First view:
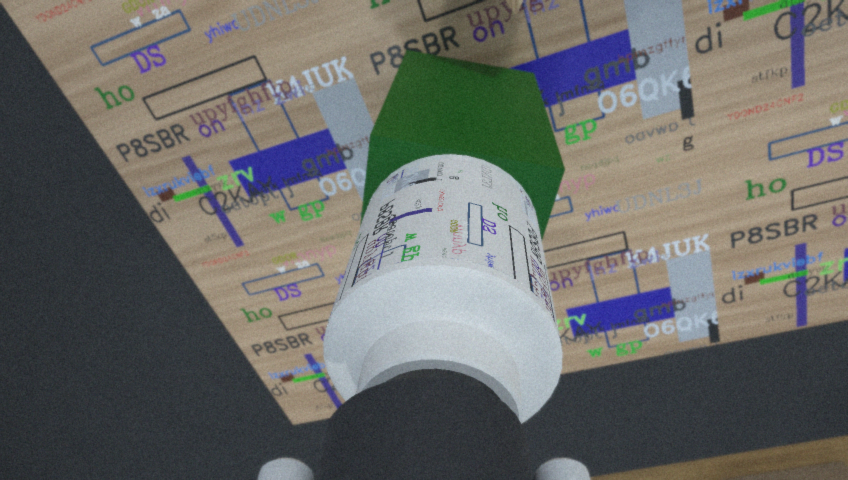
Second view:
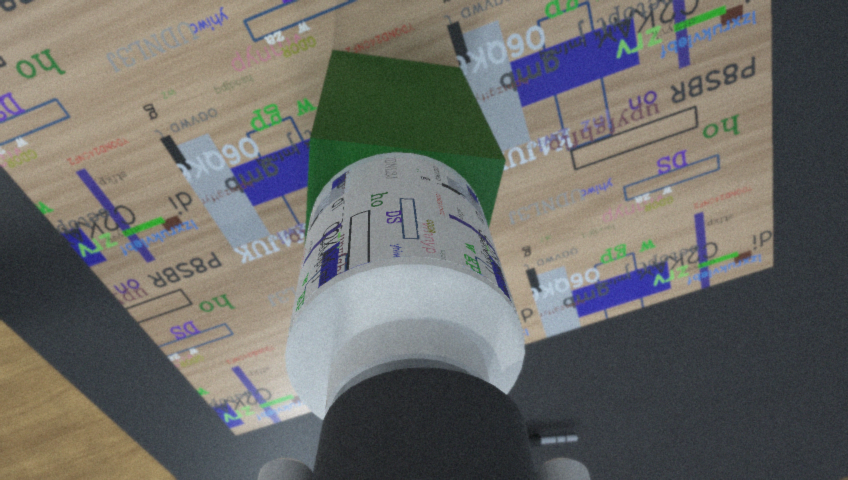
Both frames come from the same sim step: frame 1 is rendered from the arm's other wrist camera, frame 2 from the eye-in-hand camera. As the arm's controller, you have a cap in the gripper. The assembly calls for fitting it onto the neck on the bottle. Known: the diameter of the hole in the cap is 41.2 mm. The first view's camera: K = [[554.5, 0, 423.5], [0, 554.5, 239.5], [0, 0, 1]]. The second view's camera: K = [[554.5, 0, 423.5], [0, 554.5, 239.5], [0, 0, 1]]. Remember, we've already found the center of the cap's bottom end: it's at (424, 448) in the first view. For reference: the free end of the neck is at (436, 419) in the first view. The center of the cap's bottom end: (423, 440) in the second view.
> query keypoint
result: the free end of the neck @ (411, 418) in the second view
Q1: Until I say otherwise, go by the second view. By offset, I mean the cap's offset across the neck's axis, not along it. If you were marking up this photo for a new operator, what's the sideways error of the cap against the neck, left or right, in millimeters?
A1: Right, 2.5 mm

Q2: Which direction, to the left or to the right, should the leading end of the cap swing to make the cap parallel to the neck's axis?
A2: left

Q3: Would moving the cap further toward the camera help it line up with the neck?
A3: No

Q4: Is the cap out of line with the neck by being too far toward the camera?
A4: Yes

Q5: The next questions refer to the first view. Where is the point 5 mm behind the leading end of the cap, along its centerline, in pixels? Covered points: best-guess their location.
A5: (424, 468)

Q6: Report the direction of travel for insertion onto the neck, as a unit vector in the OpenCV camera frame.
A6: [0.08, -0.53, 0.84]

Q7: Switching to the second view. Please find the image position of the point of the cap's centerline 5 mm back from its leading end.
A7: (423, 460)

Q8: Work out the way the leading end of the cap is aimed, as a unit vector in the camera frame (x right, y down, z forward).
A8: [0.00, -0.53, 0.84]

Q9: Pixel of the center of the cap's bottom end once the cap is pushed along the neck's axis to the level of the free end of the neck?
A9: (421, 414)

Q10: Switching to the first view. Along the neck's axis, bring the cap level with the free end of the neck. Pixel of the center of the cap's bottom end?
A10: (426, 422)
